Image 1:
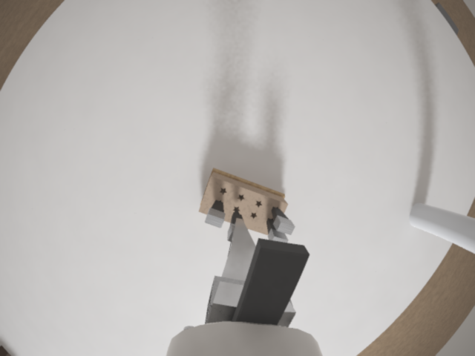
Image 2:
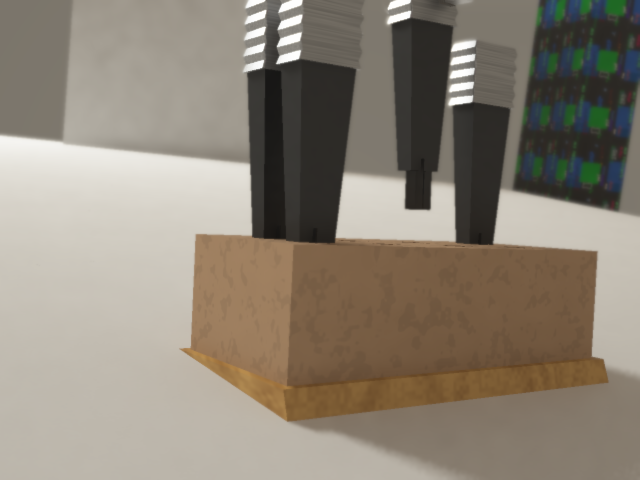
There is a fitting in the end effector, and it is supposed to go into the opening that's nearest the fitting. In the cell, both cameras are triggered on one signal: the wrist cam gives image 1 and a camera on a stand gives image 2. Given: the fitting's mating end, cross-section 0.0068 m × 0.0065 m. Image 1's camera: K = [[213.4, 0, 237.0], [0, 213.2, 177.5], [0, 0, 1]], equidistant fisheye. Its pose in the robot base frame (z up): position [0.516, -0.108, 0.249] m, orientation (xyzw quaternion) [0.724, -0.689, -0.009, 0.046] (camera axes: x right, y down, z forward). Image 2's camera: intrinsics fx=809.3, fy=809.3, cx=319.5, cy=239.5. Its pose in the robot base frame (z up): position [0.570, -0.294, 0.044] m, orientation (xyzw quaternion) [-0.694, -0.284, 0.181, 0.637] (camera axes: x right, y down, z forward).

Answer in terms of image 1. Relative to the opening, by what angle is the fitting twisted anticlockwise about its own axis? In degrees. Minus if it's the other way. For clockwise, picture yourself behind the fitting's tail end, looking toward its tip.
0
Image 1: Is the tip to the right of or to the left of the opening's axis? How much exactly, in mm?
0.1 mm left
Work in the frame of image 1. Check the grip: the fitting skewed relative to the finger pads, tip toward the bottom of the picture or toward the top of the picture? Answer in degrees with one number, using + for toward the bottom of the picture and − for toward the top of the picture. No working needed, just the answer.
0
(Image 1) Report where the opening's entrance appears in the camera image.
x=236, y=209
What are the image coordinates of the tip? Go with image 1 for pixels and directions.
x=236, y=212
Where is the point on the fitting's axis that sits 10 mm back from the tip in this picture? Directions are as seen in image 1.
x=236, y=215
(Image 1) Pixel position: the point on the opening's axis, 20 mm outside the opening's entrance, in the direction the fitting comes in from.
x=236, y=215
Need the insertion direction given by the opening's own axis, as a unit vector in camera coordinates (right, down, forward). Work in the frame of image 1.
[-0.01, -0.19, 0.98]
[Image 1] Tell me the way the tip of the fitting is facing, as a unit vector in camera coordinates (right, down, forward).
[-0.03, -0.20, 0.98]
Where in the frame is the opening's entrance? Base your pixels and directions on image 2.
x=415, y=242
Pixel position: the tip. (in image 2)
x=416, y=209
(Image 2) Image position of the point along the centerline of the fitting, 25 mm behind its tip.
x=419, y=109
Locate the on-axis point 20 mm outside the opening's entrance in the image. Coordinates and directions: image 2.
x=419, y=162
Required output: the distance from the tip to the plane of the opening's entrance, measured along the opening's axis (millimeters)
8.2
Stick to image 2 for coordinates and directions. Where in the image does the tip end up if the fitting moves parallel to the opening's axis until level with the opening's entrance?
x=414, y=242
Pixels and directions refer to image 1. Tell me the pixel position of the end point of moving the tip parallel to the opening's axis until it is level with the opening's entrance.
x=236, y=209
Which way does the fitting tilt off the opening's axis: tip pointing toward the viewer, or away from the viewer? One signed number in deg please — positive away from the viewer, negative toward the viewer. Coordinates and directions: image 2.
1
